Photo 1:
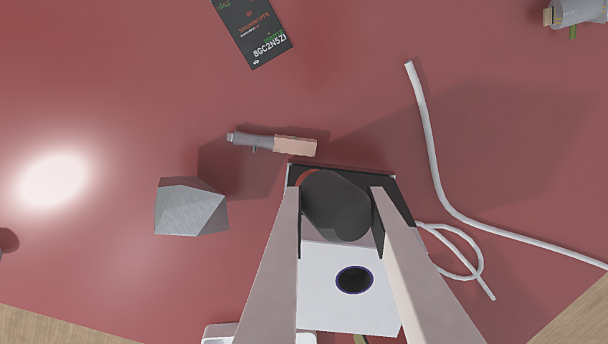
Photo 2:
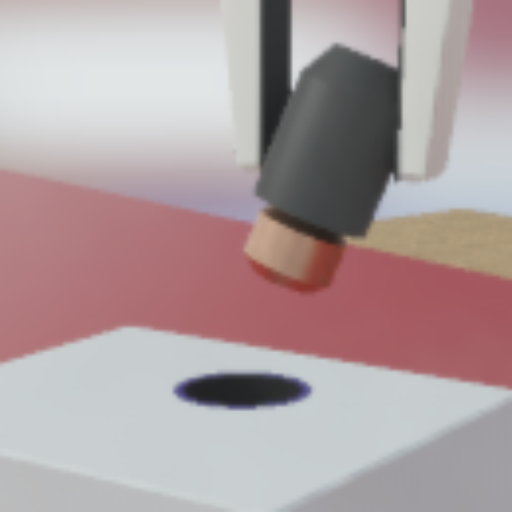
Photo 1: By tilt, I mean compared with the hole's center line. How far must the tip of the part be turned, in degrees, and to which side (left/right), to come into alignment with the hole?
20 degrees, right
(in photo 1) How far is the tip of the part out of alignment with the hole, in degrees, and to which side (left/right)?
20 degrees, left
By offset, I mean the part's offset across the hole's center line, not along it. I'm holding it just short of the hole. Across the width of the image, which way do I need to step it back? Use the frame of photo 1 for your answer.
To the right.
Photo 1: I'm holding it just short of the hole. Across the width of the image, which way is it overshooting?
To the left.
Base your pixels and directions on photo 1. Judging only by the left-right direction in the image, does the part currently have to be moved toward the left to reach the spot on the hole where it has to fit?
No
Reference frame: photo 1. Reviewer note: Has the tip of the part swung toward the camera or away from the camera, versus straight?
The tip has swung 9° away from the camera.
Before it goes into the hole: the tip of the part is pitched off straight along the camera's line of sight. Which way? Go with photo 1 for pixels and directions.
Away from the lens
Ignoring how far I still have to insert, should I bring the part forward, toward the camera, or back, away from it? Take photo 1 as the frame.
I should bring it back.
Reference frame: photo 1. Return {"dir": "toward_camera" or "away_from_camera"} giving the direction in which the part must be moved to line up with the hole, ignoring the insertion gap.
{"dir": "away_from_camera"}
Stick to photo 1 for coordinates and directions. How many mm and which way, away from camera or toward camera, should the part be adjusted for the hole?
67.3 mm away from the camera.
